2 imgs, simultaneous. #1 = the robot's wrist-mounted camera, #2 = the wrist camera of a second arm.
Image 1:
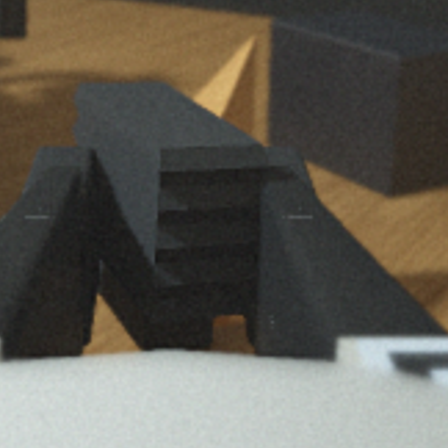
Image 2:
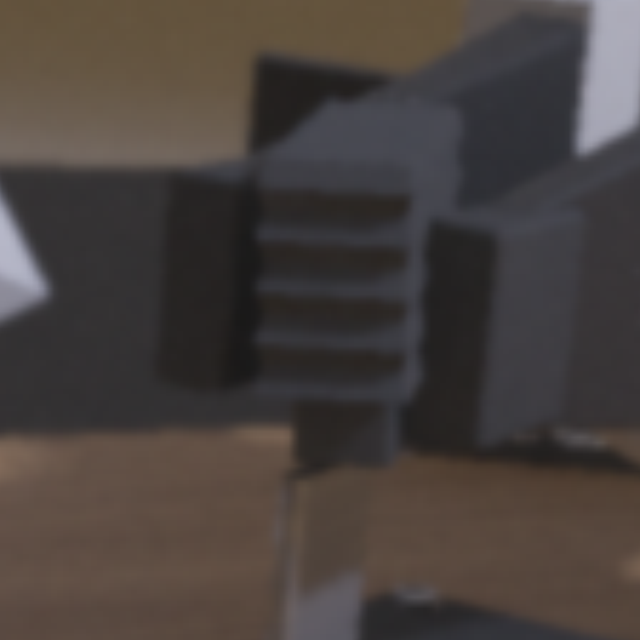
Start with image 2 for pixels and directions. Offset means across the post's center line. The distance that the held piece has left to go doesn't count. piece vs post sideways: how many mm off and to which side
3 mm, right
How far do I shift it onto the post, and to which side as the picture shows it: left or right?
3 mm to the left
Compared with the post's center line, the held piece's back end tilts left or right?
left
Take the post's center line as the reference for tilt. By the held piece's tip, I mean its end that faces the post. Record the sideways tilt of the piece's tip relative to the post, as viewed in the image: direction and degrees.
Right, 4°
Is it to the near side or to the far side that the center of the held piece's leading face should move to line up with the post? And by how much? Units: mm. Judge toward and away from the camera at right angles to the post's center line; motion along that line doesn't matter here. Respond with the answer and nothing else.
0 mm
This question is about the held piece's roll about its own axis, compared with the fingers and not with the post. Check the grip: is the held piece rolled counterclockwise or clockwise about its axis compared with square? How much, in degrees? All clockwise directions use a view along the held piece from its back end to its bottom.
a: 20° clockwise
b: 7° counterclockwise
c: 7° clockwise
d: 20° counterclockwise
d
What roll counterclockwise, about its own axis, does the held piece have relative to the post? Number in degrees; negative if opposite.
20
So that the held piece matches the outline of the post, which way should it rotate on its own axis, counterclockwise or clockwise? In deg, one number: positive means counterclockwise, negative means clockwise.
-20
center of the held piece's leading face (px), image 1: (151, 319)
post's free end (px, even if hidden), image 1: (168, 335)
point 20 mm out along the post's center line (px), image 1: (168, 199)
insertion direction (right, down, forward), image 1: [0.00, 0.94, 0.35]
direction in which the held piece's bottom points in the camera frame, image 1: [-0.06, 0.95, 0.31]
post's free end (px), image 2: (329, 463)
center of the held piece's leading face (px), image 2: (358, 437)
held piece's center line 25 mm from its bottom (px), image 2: (366, 174)
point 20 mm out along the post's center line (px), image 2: (349, 256)
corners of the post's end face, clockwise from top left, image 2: (276, 474), (353, 446), (379, 452), (303, 480)
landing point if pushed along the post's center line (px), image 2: (355, 466)
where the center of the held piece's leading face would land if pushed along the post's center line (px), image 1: (151, 338)
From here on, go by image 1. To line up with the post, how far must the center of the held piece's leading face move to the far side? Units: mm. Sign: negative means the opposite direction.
1
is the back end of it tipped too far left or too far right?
right
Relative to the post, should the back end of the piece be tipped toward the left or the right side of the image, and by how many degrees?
Toward the left side, 3 degrees
